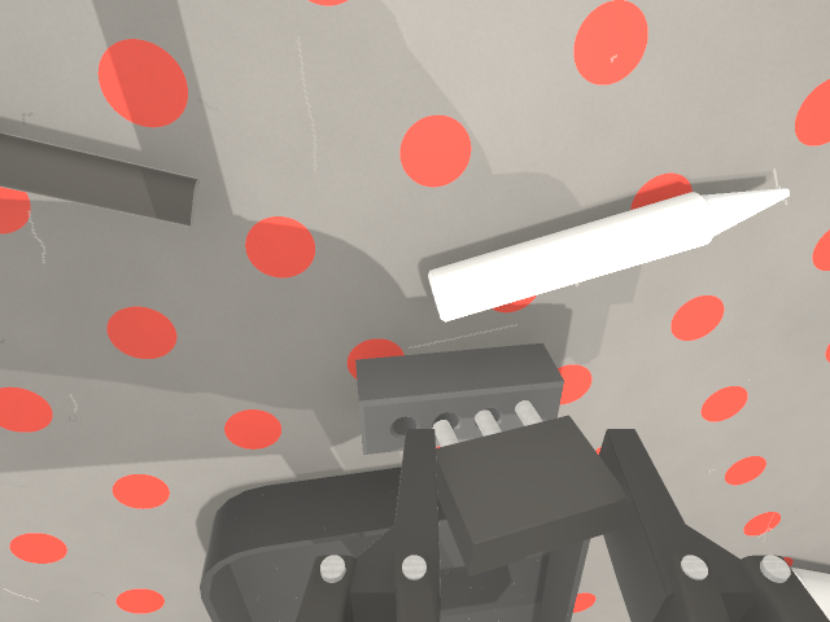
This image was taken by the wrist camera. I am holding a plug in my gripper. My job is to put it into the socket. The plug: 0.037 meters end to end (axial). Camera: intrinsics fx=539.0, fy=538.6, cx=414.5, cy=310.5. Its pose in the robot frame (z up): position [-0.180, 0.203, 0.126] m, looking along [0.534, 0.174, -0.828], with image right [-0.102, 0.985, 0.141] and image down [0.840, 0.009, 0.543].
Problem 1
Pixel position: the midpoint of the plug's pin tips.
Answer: (482, 416)
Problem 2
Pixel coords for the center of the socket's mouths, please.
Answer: (447, 423)
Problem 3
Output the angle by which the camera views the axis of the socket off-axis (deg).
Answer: 46 degrees
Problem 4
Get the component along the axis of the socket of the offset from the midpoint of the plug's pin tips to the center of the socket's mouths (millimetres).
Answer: 3.7 mm
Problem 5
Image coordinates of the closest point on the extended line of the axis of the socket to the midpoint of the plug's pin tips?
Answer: (449, 433)
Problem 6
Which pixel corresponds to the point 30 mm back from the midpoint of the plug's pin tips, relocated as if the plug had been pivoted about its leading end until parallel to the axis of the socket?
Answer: (515, 509)
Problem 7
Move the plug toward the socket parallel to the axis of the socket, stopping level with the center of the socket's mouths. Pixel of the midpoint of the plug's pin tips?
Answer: (479, 406)
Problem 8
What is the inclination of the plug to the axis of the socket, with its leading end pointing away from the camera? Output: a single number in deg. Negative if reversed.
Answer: -5
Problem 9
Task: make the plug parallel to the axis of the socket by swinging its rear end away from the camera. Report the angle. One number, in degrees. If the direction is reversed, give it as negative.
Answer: -5
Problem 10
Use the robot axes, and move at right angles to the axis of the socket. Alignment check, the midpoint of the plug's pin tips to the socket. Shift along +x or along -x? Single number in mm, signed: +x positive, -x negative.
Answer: 6.1
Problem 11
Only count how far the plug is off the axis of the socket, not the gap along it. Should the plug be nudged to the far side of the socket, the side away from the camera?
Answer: Yes
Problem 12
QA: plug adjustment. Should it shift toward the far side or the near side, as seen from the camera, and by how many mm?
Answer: Far side, 2.7 mm
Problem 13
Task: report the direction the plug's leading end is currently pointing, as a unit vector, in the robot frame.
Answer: [-0.03, -0.16, -0.99]
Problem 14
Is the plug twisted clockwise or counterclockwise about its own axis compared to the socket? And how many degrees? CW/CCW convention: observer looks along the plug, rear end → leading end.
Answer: 0 degrees
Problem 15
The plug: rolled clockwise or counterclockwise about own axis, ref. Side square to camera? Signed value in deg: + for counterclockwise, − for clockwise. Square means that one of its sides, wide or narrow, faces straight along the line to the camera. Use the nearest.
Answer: -24
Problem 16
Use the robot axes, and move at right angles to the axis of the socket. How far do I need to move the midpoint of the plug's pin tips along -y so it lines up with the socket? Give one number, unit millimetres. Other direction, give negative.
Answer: 8.3
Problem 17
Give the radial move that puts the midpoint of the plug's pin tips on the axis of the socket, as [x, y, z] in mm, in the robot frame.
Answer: [6.1, -8.3, 0.0]
